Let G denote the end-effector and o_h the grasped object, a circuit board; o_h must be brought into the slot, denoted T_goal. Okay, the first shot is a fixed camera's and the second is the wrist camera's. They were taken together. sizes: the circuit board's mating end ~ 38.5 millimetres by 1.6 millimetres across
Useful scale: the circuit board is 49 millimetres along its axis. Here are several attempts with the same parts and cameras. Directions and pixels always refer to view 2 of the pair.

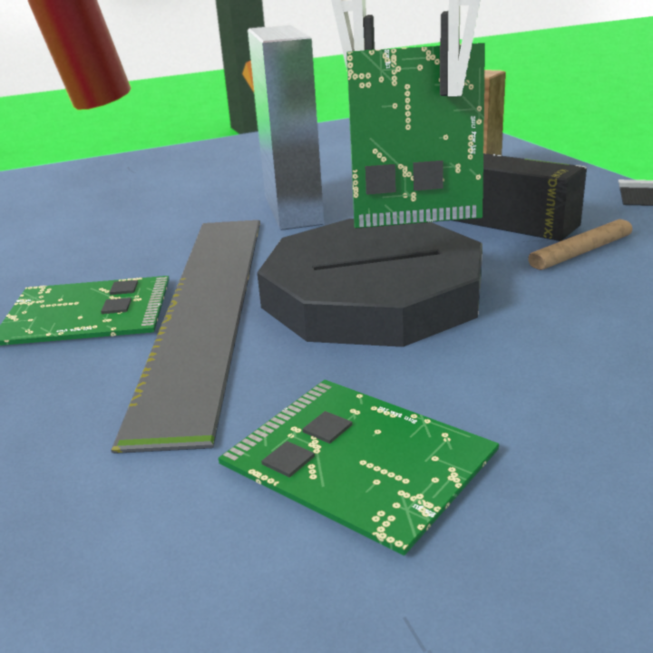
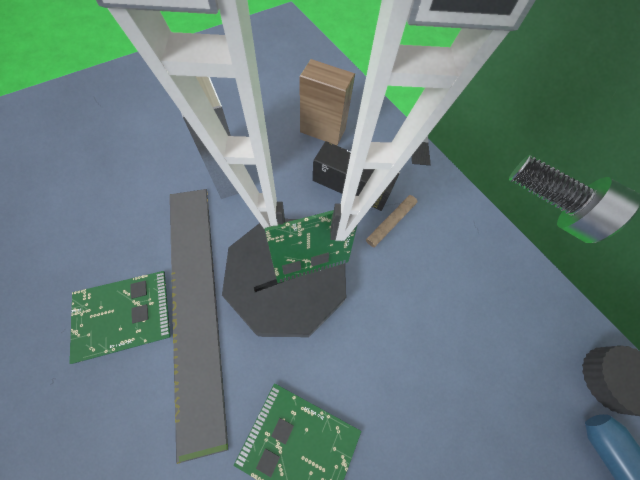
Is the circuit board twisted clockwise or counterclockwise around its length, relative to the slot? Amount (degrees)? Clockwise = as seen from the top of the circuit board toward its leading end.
4° clockwise

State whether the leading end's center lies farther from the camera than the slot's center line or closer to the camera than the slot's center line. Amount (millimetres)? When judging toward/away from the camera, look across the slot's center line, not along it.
1.2 mm closer

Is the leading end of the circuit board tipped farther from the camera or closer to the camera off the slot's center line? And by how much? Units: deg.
7° closer

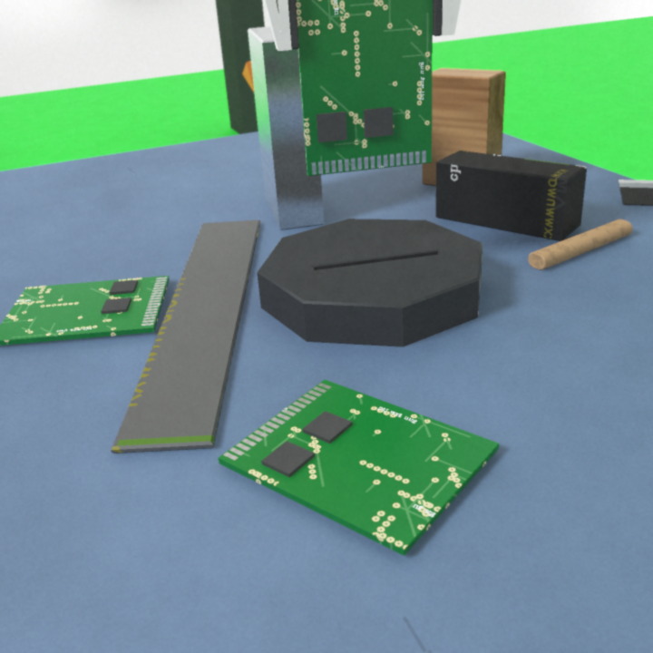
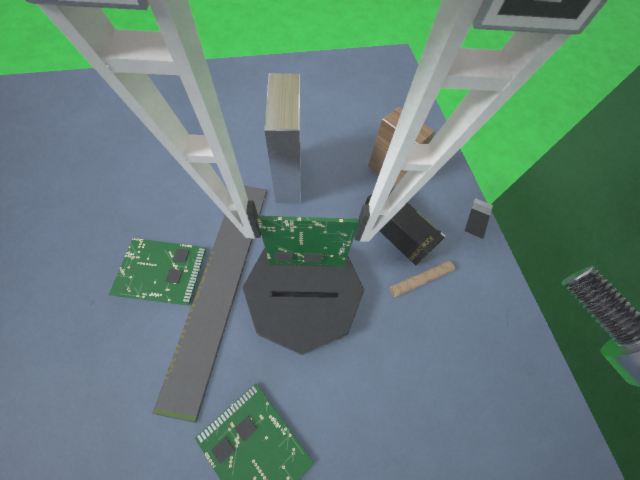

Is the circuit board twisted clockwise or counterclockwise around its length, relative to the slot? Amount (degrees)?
0°

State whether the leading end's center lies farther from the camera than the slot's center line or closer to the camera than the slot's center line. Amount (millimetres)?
8.6 mm farther

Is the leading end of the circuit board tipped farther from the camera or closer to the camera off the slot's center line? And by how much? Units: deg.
1° closer
